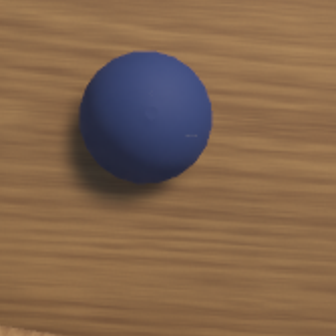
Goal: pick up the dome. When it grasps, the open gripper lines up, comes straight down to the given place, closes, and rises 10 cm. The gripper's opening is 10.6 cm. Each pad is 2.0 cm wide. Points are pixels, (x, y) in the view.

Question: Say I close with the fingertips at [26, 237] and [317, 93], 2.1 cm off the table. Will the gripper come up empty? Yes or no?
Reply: Yes
